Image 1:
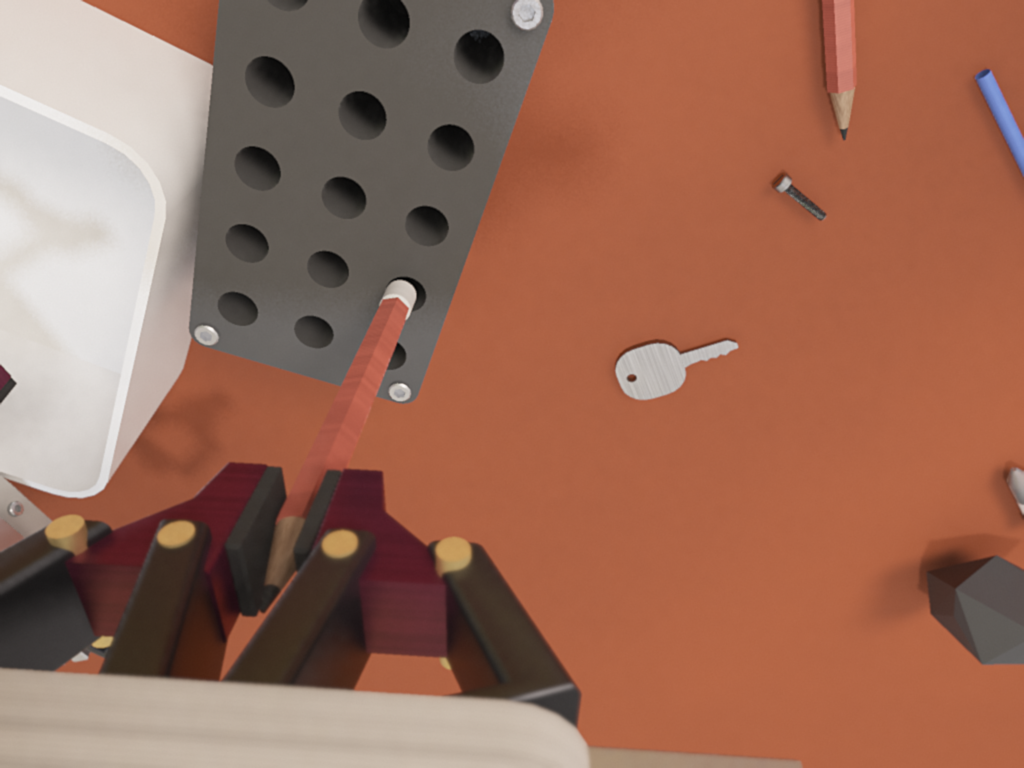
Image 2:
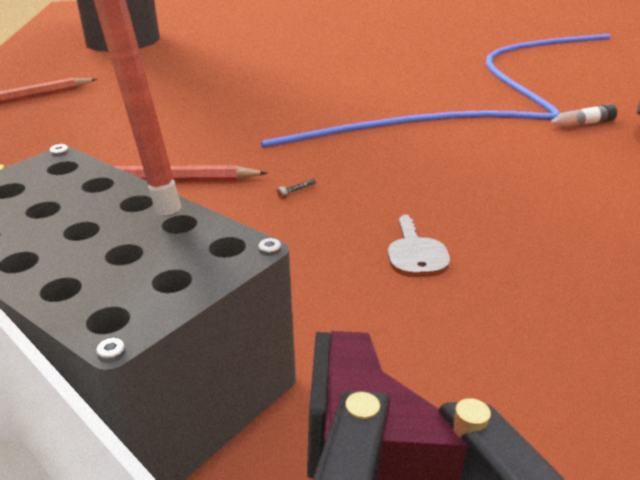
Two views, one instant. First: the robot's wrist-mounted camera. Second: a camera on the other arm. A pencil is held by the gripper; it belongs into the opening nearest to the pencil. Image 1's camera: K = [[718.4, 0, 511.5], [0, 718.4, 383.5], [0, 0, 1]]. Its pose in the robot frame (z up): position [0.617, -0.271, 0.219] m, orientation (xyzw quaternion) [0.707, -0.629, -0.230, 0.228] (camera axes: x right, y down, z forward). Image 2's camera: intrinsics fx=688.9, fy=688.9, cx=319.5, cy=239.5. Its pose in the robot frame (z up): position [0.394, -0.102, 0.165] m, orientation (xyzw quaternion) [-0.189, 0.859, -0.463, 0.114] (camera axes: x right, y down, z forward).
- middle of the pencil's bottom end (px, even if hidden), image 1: (401,292)
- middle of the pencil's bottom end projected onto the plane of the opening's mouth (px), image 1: (404,285)
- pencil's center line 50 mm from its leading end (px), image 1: (357,393)

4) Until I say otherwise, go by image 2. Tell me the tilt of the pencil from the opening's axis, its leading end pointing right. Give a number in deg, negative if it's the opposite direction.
5.7
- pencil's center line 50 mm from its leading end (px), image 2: (124,53)
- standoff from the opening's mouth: 4.1 mm
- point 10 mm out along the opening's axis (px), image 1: (399,314)

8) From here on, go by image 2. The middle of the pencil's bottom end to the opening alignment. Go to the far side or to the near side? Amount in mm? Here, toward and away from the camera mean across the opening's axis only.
near side, 1.5 mm

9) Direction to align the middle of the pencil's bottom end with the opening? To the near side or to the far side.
near side
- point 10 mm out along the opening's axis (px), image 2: (175,196)
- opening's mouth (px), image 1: (405,294)

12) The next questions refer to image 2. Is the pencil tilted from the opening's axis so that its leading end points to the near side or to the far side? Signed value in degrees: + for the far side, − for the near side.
-3.1
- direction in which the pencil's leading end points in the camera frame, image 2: [0.13, 0.85, 0.52]
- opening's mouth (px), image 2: (179,224)
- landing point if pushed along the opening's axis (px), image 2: (171,223)
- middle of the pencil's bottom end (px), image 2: (169,211)
